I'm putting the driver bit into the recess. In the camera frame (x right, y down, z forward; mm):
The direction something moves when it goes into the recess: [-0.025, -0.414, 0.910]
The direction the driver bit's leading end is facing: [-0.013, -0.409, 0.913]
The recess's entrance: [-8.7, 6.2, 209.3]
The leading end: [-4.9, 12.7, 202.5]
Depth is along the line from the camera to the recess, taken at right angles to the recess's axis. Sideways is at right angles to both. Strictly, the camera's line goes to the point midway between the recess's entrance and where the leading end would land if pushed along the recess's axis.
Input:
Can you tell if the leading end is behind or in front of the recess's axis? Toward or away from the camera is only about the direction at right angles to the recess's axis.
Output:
behind
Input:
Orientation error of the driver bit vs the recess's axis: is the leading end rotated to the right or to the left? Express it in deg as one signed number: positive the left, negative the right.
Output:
-0.7
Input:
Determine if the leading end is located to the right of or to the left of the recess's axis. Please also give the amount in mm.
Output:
right, 3.7 mm
